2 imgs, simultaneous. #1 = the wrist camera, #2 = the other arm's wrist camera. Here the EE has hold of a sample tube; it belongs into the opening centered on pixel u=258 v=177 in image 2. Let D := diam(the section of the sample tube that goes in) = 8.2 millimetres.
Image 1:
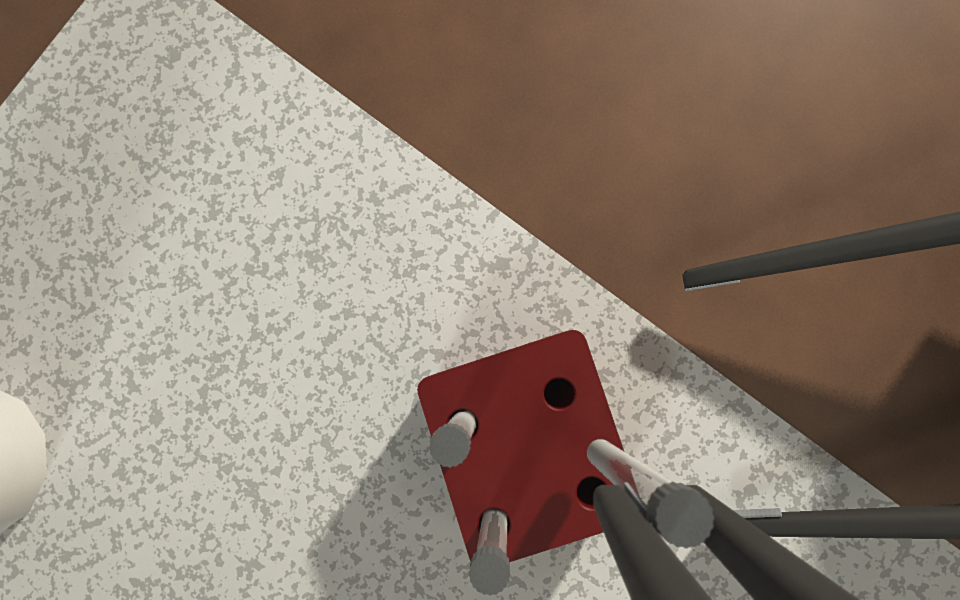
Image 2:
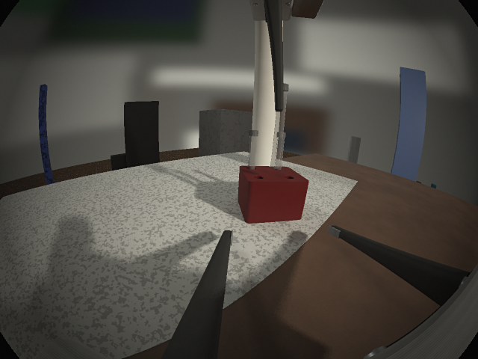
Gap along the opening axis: 11.1 mm
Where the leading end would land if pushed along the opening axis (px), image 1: [595, 446]
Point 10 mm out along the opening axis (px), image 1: [596, 501]
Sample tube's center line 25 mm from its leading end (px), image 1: [618, 467]

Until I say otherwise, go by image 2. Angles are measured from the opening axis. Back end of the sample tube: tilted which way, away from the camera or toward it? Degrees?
Toward the camera, 3°

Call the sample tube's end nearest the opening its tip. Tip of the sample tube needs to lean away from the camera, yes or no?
No
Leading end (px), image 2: [274, 167]

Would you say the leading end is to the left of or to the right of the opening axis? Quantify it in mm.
14.5 mm right

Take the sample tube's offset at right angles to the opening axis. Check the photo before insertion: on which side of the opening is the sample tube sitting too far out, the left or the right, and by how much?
The right, 14.5 mm
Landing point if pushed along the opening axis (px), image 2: [273, 178]

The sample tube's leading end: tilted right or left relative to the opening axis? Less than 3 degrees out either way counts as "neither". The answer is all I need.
neither

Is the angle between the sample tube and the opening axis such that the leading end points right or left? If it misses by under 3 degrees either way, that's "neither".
neither
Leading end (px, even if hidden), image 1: [600, 452]

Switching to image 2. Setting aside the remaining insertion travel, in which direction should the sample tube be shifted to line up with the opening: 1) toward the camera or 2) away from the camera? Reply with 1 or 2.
2

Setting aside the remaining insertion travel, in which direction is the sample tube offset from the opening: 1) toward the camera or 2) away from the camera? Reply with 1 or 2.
1
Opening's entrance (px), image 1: [592, 493]
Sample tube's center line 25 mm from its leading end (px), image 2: [277, 141]
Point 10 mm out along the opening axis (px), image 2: [259, 167]

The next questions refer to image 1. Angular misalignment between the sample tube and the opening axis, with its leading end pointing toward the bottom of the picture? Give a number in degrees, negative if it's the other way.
1
